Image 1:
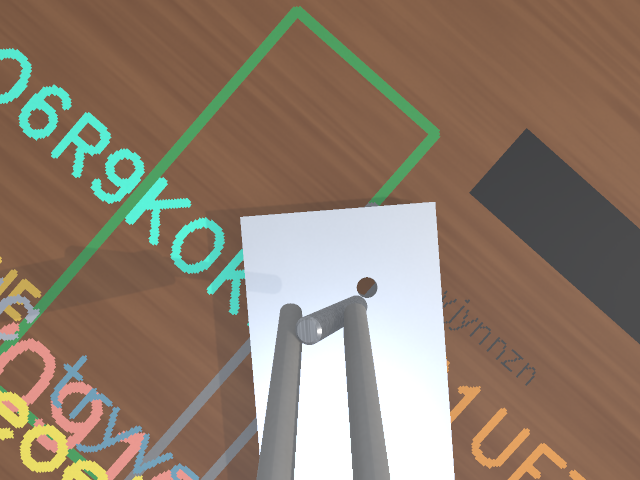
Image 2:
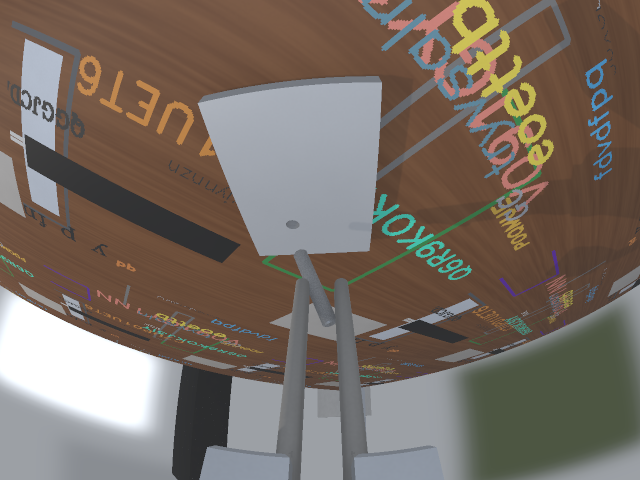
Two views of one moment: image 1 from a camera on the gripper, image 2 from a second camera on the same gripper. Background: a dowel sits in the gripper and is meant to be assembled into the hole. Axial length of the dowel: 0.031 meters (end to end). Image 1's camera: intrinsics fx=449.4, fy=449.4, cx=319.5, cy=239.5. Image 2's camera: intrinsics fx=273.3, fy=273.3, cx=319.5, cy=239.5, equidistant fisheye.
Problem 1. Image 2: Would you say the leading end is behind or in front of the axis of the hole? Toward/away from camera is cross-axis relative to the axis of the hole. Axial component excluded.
in front
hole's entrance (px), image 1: (367, 287)
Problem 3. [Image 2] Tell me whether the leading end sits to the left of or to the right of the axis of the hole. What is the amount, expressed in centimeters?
0.36 cm right
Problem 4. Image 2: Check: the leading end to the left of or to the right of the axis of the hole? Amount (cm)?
0.36 cm right
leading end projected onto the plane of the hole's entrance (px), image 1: (353, 295)
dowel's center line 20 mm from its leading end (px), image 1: (328, 320)
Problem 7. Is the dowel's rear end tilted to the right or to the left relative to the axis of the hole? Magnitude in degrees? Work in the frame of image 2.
22° right
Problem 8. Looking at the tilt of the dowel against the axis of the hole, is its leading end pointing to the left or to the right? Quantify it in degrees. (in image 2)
22° left
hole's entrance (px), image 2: (292, 224)
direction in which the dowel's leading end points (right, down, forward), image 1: [0.38, -0.01, 0.93]
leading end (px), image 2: (299, 252)
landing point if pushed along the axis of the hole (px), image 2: (301, 221)
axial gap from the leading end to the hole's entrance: 1.62 cm
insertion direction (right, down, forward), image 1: [0.01, -0.03, 1.00]
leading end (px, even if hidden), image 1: (357, 305)
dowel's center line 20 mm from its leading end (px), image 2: (318, 297)
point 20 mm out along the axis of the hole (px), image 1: (375, 298)
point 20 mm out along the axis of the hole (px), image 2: (289, 264)
